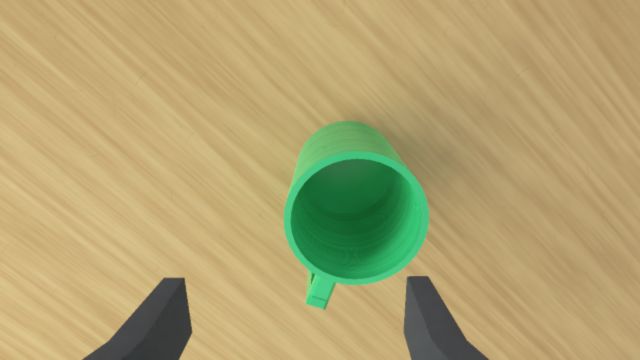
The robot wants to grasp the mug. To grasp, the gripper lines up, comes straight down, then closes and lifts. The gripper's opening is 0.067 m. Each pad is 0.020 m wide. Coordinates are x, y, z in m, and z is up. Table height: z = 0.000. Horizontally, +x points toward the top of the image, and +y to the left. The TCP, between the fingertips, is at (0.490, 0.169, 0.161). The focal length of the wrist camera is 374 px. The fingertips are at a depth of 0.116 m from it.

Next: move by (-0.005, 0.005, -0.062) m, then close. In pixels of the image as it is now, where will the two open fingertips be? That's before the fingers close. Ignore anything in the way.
(225, 233) and (367, 232)

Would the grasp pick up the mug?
No.

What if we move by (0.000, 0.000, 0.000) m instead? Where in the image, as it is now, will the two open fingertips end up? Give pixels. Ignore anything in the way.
(188, 306) and (404, 305)

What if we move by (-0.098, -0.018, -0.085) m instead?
(284, 356) and (395, 356)
